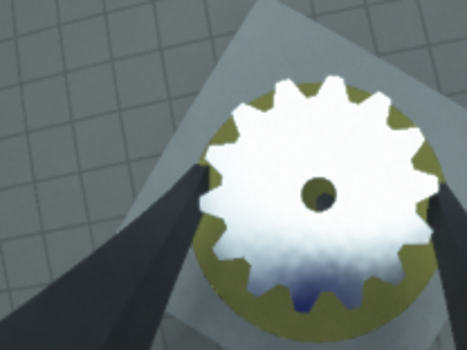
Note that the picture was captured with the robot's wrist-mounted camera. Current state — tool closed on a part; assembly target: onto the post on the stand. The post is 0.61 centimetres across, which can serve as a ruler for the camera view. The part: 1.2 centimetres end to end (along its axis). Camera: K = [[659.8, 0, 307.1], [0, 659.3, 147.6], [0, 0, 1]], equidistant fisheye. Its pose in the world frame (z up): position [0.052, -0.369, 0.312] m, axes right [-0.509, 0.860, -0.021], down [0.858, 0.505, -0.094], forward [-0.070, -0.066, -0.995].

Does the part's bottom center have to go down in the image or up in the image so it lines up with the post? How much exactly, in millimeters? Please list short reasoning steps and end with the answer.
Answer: Bottom at (318, 195), post at (325, 203)
Gap along the axis ≈ 38.8 mm
Pushed straight on, it lands at (319, 198)
Its miss has a component of 5.1 px up in the image
Scale that way ≈ 3.33 px/mm
Offset = 5.1 / 3.33 = 1.5 mm
So: 1.5 mm down
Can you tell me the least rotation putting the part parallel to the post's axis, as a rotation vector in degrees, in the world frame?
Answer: [0, 0, 0]
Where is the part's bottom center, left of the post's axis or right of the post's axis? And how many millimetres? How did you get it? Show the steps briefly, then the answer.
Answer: Bottom at (318, 195), post at (325, 203)
Gap along the axis ≈ 38.8 mm
Pushed straight on, it lands at (319, 198)
Its miss has a component of 6.2 px left
Scale that way ≈ 3.34 px/mm
Offset = 6.2 / 3.34 = 1.9 mm
So: 1.9 mm left
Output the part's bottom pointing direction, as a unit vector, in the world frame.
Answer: [0.00, -0.01, -1.00]
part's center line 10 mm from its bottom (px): (318, 194)
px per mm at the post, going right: 3.3
